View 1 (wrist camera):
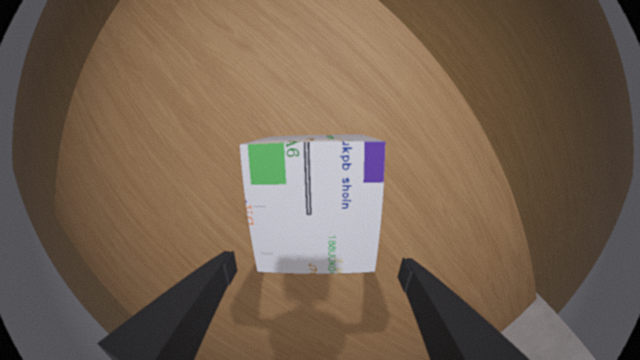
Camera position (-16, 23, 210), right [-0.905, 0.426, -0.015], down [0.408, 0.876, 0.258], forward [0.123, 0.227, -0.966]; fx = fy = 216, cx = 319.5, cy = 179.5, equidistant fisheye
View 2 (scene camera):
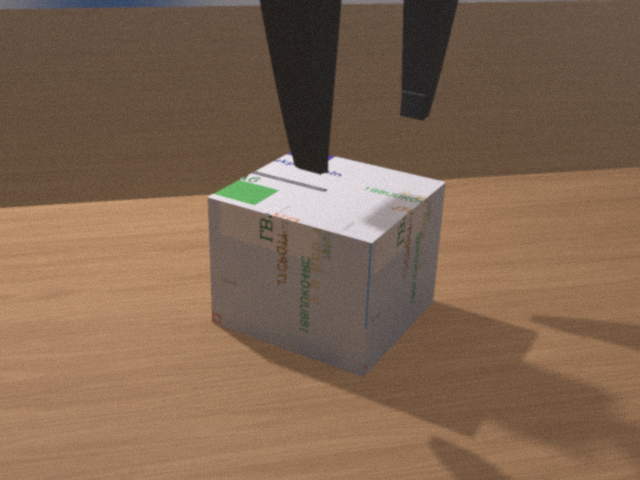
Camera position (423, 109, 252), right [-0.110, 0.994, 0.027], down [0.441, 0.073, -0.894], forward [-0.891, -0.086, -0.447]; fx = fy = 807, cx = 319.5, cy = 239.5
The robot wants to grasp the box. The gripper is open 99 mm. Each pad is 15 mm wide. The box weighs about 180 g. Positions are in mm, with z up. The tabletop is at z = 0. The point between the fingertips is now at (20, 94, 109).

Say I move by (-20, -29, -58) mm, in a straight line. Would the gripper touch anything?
Yes.

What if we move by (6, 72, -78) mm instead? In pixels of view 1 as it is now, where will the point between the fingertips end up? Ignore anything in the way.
(344, 272)

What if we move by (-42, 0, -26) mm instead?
(375, 221)

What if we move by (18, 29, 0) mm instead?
(311, 306)

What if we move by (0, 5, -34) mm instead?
(321, 244)

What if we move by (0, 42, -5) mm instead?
(344, 304)

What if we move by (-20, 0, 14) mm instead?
(352, 272)

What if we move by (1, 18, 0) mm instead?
(329, 288)

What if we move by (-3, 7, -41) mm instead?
(327, 240)
